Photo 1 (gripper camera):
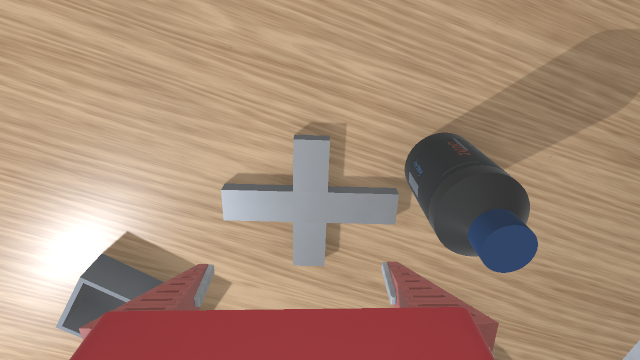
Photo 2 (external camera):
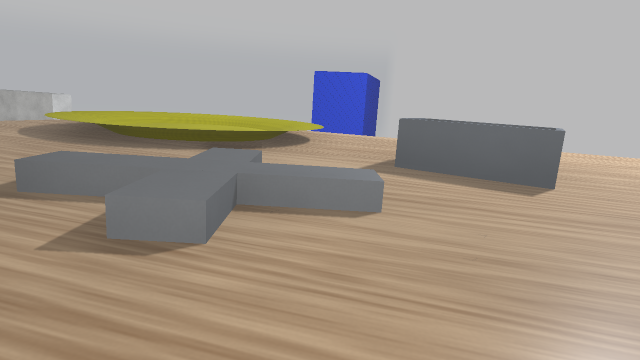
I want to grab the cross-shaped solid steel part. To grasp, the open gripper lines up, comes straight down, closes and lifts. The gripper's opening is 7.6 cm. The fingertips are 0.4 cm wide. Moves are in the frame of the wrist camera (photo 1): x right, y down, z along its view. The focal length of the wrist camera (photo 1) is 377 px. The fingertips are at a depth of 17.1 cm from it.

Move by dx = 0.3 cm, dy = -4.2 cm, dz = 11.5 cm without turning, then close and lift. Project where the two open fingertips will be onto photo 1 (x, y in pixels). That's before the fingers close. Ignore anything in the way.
(261, 176) and (361, 175)

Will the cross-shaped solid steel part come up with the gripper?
Yes

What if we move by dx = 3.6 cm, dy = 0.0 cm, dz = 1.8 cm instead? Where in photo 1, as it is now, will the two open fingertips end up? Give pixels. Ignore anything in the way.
(295, 259) and (446, 257)
